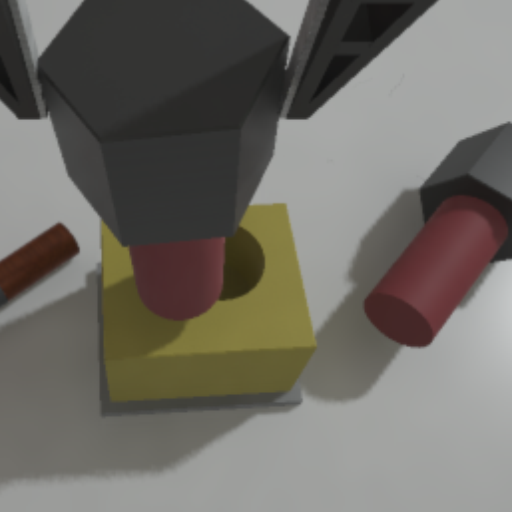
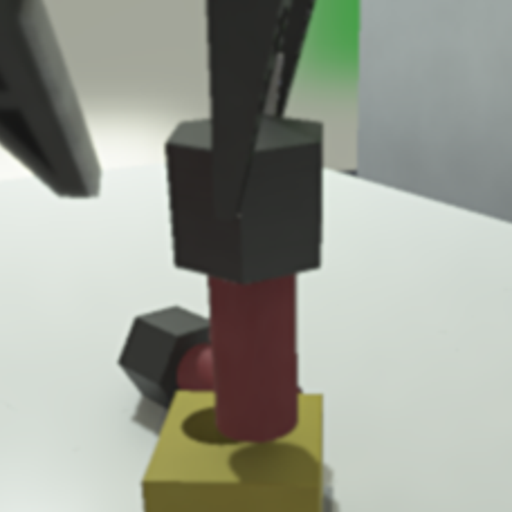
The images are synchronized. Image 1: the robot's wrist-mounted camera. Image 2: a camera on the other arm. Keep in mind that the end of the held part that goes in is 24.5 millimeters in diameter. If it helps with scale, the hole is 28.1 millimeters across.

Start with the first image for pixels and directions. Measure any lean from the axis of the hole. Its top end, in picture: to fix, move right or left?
right
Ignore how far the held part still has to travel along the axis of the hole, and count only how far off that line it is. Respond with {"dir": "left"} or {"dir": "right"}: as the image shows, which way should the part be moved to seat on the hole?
{"dir": "right"}
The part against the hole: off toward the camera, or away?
toward the camera
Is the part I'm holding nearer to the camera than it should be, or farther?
It's nearer than it should be.
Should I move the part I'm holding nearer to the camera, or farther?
I should move it farther.
